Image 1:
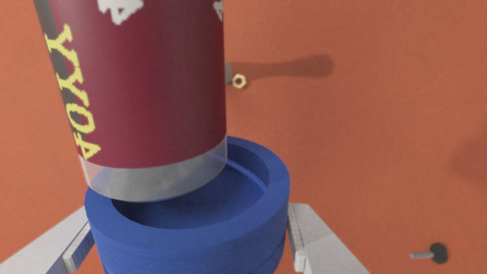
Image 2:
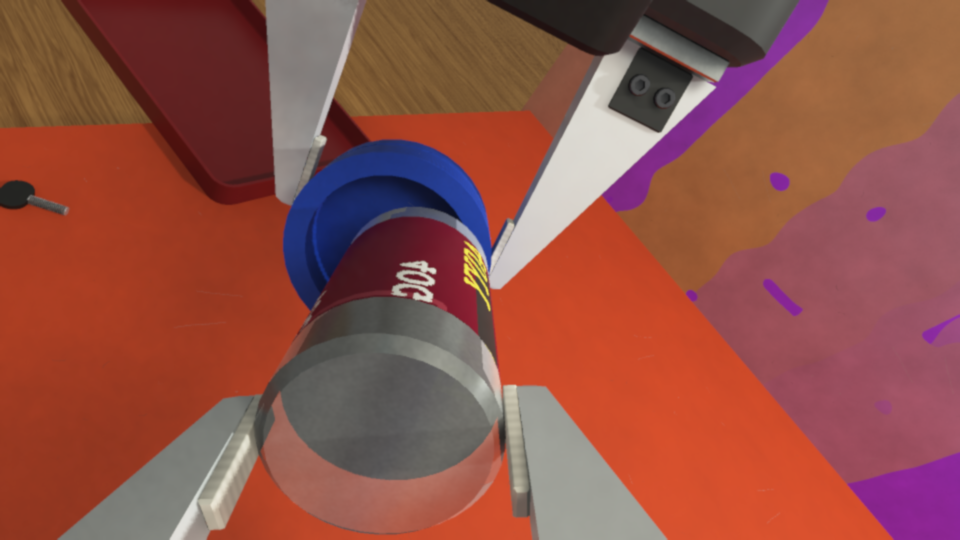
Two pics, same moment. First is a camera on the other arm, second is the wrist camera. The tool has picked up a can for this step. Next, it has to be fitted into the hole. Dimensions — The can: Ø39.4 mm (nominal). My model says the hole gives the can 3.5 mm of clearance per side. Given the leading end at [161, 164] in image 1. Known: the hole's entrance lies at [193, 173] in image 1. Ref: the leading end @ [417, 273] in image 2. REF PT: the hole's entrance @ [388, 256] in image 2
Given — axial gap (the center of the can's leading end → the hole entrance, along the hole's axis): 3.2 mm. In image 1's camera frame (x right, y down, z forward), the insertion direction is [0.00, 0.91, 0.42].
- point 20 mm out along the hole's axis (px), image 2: [377, 285]
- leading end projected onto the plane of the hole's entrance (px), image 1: [163, 173]
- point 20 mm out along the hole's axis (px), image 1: [187, 111]
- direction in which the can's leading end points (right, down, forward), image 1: [0.00, 0.91, 0.42]

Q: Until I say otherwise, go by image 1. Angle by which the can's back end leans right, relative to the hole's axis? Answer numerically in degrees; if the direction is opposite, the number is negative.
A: 0

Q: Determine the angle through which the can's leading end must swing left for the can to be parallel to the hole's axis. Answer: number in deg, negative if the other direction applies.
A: 0
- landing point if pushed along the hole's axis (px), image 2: [418, 268]
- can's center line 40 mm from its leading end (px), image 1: [140, 18]
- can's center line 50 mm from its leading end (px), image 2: [396, 374]

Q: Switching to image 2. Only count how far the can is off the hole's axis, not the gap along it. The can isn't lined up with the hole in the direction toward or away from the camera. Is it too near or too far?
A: Too far
